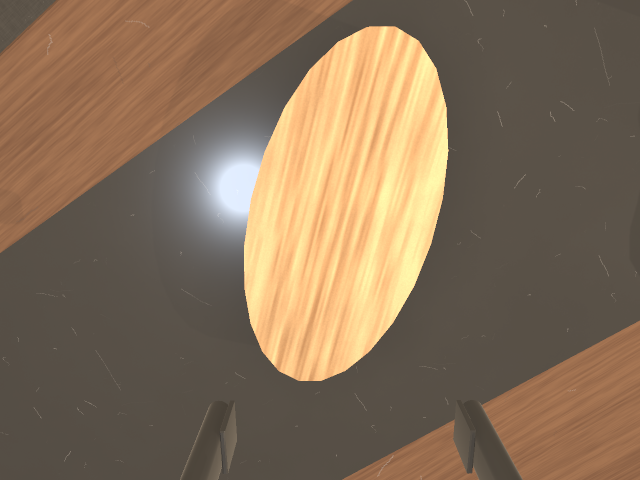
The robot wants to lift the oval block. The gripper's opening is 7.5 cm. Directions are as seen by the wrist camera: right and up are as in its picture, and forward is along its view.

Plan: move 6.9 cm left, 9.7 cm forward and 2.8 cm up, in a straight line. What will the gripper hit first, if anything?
The oval block

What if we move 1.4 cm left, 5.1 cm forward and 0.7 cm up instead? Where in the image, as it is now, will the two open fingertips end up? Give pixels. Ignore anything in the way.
(226, 360) and (390, 360)

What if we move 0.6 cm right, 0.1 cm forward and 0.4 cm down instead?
(253, 430) and (470, 429)
